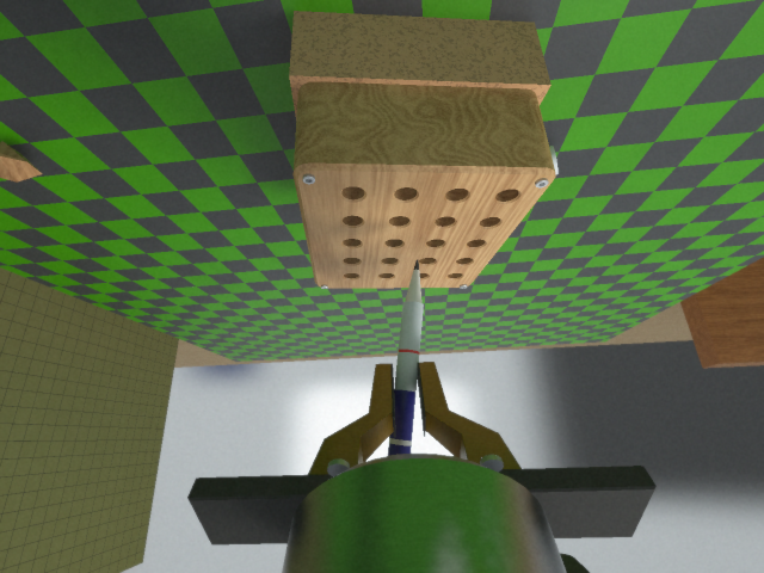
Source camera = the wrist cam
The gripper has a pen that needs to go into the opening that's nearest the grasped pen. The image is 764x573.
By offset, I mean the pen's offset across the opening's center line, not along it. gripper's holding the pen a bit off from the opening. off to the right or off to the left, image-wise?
to the right

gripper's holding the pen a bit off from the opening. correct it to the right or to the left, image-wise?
to the left

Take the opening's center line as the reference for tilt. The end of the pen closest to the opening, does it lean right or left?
It leans right.

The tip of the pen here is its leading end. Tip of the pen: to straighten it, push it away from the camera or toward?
Away

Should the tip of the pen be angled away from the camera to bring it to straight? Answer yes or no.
yes
